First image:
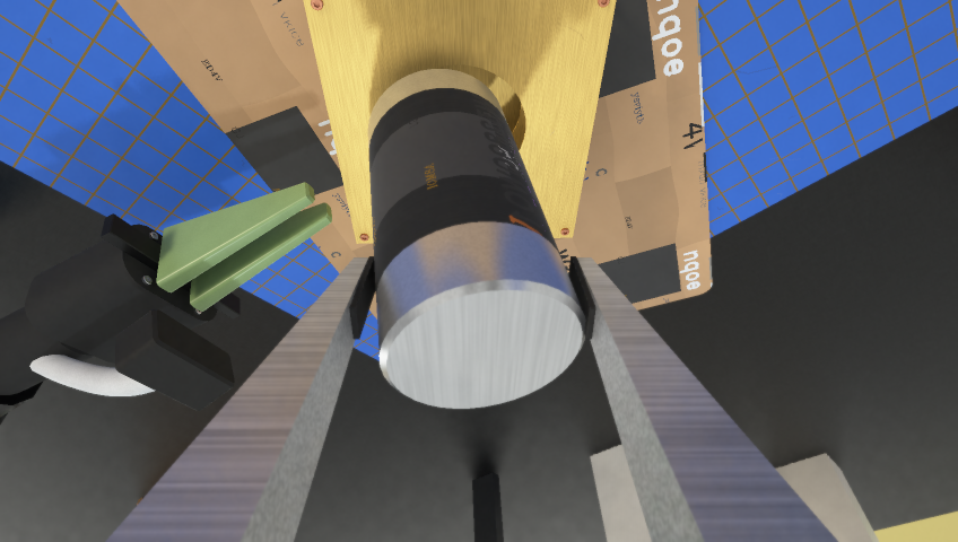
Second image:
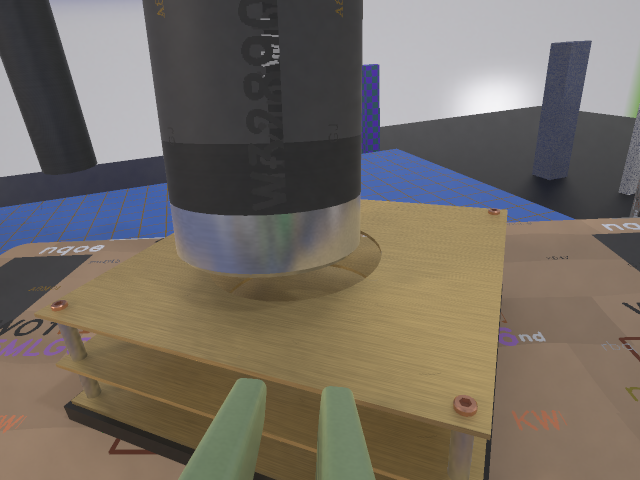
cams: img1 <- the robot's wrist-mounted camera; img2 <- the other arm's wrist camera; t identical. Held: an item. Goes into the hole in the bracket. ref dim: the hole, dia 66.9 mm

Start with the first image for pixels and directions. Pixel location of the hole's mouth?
[458, 130]
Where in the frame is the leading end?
[437, 132]
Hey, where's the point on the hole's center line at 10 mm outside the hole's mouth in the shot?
[459, 141]
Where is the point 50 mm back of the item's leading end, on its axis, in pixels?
[451, 197]
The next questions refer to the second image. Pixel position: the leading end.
[270, 244]
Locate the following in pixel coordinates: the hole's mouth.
[295, 254]
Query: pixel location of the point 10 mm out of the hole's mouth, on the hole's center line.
[293, 231]
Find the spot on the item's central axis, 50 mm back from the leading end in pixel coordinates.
[261, 100]
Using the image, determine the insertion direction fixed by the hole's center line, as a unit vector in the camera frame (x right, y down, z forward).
[0.07, 0.91, 0.42]
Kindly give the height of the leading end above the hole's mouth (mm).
8.7 mm
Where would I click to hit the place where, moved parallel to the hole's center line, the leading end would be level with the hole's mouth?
[273, 265]
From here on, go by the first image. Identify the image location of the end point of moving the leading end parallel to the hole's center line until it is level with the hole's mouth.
[437, 123]
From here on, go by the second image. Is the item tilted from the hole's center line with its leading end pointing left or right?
left
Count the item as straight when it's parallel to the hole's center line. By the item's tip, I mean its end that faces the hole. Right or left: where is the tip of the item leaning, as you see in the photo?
left
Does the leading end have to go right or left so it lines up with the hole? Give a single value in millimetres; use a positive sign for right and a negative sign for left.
8.9
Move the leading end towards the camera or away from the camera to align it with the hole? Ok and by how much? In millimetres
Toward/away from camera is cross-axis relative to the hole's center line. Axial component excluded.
away, 7.0 mm
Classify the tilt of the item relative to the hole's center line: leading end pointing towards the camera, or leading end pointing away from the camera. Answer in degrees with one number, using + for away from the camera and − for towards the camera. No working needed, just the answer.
-6.0
